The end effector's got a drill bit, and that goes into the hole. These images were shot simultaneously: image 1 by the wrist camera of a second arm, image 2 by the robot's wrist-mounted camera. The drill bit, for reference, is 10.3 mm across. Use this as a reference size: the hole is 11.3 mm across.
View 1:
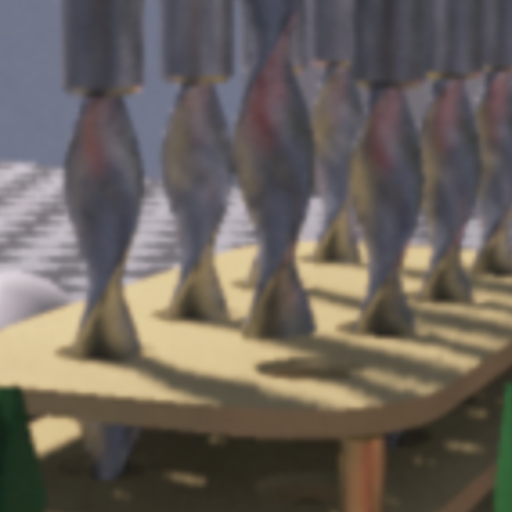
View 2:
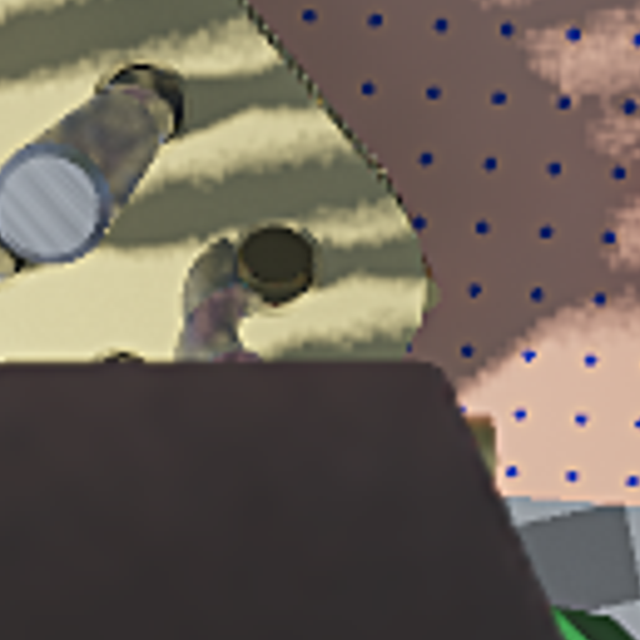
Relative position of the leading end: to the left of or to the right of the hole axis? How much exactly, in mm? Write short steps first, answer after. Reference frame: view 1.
Leading end at (279, 334), hole at (309, 368)
Gap along the axis ≈ 3.0 mm
Pushed straight in, it lands at (279, 358)
Its miss has a component of 29.7 px left
Scale that way ≈ 8.06 px/mm
Offset = 29.7 / 8.06 = 3.7 mm
So: Left, 3.7 mm
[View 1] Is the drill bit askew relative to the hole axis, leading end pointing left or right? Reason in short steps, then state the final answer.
Leading end at (279, 334)
30 mm back along its center line: (272, 96)
If it were straight, that would be at (280, 95)
The difference has a component of 8.6 px left
At about 8.21 px/mm, that's 8.6 / 8.21 = 1.0 mm
Its tail end leans asin(1.0 / 30) = 2° that way, so its leading end points right
So: Right
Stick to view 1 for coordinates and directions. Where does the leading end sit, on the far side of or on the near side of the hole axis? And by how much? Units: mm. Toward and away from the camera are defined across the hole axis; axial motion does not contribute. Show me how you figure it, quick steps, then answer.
Leading end at (279, 334), hole at (309, 368)
Gap along the axis ≈ 3.0 mm
Pushed straight in, it lands at (279, 358)
Its miss has a component of 10.4 px to the far side
Scale that way ≈ 1.68 px/mm
Offset = 10.4 / 1.68 = 6.2 mm
So: Far side, 6.2 mm
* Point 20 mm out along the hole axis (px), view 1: (310, 206)
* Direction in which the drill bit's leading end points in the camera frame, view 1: [0.02, 0.94, 0.35]
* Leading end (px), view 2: (222, 274)
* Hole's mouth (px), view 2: (275, 268)
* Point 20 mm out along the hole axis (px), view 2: (273, 299)
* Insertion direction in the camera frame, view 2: [0.05, -0.34, 0.94]
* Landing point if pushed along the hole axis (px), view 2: (223, 270)
